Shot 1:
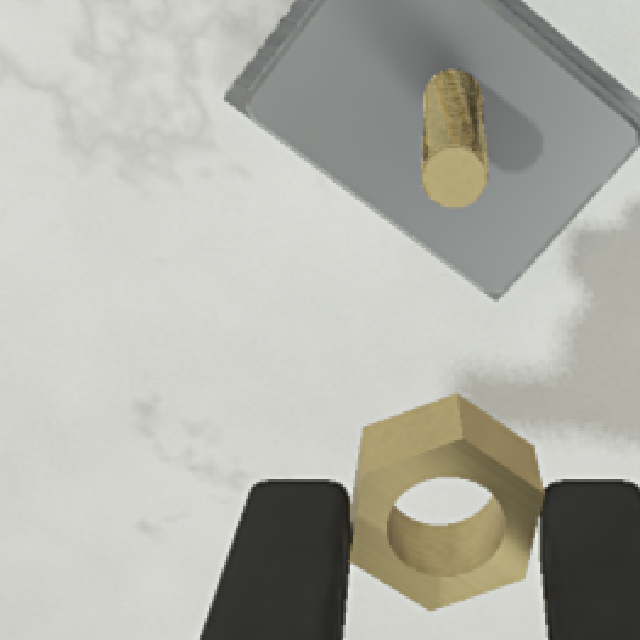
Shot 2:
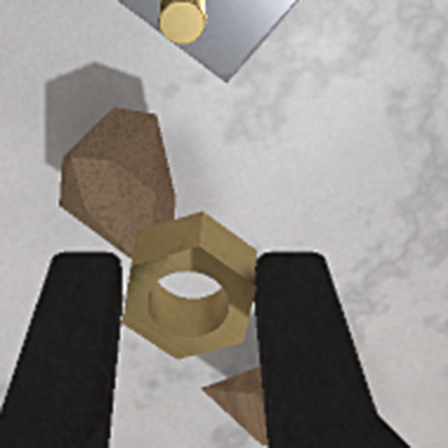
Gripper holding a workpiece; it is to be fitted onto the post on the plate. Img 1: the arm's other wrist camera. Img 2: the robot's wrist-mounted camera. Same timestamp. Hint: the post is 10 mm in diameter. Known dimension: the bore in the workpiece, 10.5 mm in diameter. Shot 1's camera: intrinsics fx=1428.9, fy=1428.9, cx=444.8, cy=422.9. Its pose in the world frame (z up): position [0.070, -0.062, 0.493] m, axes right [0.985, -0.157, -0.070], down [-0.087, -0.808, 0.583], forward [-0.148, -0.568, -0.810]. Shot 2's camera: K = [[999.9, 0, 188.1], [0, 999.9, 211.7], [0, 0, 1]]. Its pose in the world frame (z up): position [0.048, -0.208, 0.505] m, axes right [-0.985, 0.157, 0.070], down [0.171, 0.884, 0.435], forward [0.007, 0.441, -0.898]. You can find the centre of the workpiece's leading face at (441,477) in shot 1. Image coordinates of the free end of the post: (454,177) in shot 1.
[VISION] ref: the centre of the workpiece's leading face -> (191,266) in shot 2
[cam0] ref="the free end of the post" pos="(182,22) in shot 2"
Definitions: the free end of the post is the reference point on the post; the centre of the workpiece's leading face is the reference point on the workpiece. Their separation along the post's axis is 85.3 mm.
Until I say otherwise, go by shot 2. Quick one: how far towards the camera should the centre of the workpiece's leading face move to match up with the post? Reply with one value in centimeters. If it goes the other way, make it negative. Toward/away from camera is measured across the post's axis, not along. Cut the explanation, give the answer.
0.32
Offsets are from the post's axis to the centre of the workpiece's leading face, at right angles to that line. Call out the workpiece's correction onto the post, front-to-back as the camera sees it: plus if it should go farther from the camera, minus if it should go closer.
-3.2 mm
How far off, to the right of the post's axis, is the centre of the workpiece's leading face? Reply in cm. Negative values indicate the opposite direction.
0.18
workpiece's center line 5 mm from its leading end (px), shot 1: (443,506)
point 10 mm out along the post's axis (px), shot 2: (181,40)
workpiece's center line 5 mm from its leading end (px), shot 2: (189,289)
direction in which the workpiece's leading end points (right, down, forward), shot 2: [0.06, -0.53, 0.85]
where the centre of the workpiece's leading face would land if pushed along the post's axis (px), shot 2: (190,37)
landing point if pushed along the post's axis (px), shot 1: (442,156)
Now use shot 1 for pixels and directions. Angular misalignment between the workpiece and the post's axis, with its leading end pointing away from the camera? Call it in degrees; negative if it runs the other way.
1
